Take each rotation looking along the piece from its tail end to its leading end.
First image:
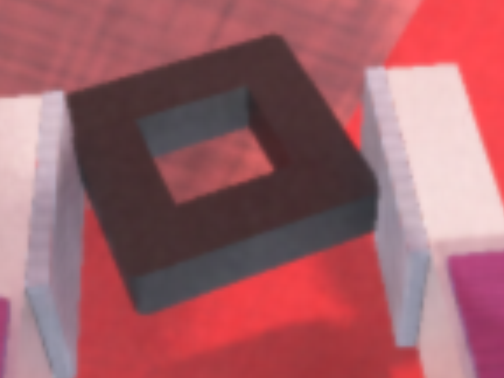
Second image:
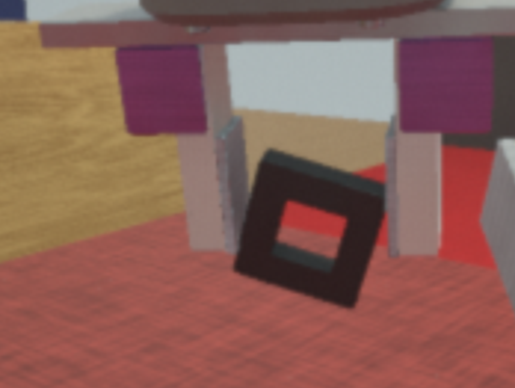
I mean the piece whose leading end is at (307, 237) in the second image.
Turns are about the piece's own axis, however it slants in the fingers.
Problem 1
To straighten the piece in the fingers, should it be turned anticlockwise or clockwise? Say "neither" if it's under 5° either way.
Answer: Clockwise
